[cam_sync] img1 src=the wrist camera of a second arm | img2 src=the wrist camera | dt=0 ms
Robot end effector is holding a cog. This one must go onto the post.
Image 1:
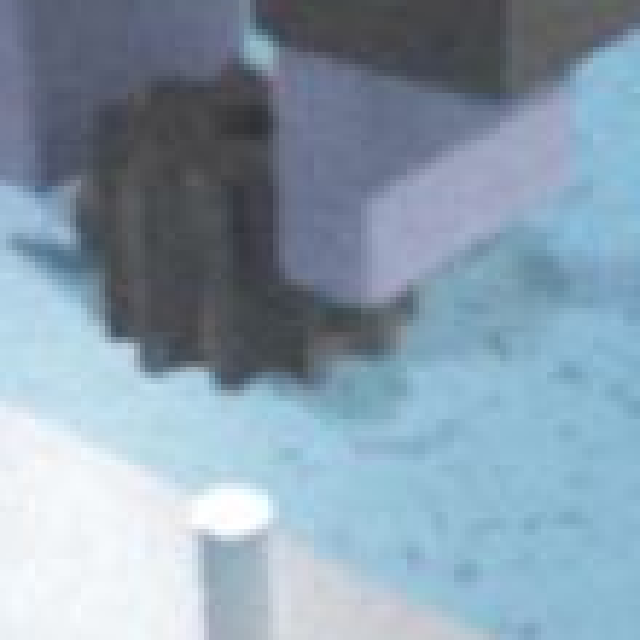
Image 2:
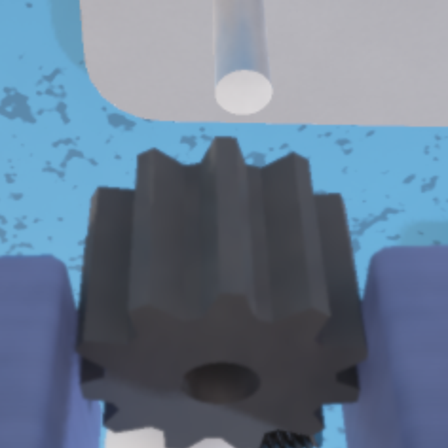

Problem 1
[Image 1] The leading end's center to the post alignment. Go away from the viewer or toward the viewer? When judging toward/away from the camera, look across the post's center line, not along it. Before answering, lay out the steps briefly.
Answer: Image 1: leading end at (261, 316), post at (231, 511)
Image 2: leading end at (216, 232), post at (243, 92)
Let g be the gap along the axis, d the offset away from image 1's camera, and s the offset to the right in image 1
s ≈ 3.0 mm
In image 1 it looks 13.6 mm out along the axis: 0.84 g + 0.54 d - 0.01 s = 13.6
In image 2 it looks -3.1 mm across the axis (right is positive): 0.63 d - 0.78 s = -3.1
Solving: g = 17.0 mm, d = -1.2 mm
Final answer: away
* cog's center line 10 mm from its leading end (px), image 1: (254, 186)
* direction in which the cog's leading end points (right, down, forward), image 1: [0.03, 0.86, 0.51]
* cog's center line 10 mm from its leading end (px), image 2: (218, 330)
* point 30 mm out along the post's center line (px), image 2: (260, 355)
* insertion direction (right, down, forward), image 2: [-0.01, -0.76, 0.65]
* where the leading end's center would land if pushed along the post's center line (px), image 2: (212, 102)
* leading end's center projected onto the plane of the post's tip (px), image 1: (271, 517)
